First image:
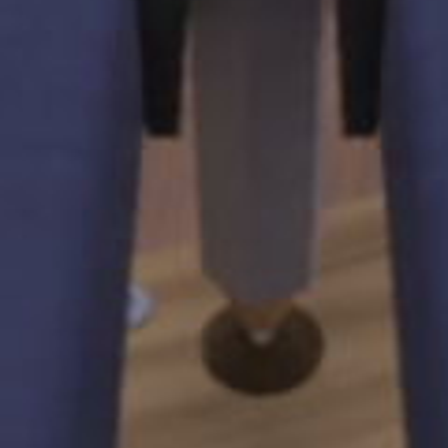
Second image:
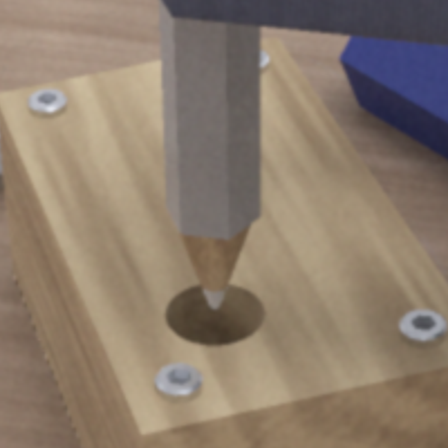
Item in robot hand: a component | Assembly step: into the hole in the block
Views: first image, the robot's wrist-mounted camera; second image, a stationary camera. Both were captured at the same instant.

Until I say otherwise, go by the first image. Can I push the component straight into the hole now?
Yes. It's lined up and straight, so guide it straight in.
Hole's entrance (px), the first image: (261, 345)
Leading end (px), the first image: (261, 339)
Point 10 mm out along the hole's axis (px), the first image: (261, 280)
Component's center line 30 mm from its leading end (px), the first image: (261, 107)
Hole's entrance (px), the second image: (214, 313)
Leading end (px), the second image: (215, 305)
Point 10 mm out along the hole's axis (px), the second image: (213, 237)
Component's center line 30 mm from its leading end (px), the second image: (210, 59)
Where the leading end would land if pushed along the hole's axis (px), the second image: (215, 313)
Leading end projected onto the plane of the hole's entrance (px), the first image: (261, 346)
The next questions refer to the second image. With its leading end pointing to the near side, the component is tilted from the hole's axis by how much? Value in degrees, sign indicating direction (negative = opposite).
0
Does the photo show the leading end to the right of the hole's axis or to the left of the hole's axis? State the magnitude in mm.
0.0 mm
